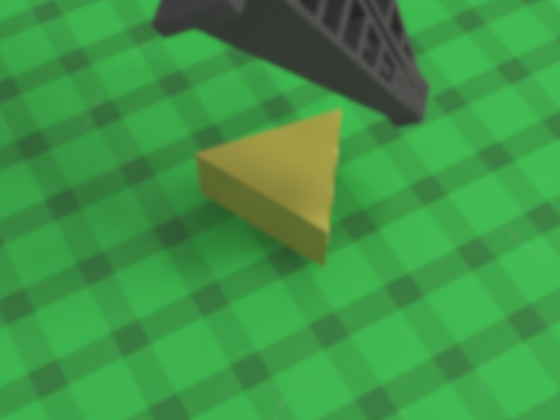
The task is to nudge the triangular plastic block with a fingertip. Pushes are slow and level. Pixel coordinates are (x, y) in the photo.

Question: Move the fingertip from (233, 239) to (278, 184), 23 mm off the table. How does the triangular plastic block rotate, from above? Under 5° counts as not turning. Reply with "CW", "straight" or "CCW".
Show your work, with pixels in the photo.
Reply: In the photo, it goes mostly up.
The center of mass is at (287, 183). Projected to the push's height, it's at (287, 171).
The push's line passes through the center of mass.
Pushing up, through the center of mass, slides it with almost no turn.
Answer: straight
